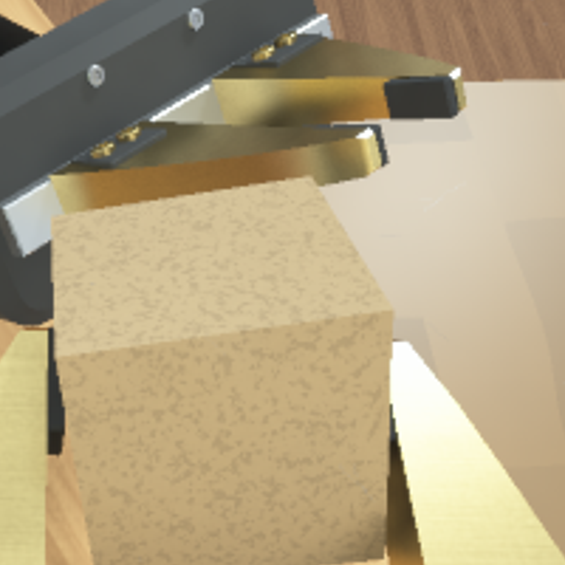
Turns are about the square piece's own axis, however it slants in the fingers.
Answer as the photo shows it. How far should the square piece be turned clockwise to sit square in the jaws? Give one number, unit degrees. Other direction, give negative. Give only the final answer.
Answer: 12
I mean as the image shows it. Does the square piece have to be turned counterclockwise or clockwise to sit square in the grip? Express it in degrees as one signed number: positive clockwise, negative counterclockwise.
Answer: 12
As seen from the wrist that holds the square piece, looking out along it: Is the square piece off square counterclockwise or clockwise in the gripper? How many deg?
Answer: 12° counterclockwise
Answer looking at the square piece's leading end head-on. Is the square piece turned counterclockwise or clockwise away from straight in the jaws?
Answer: Clockwise
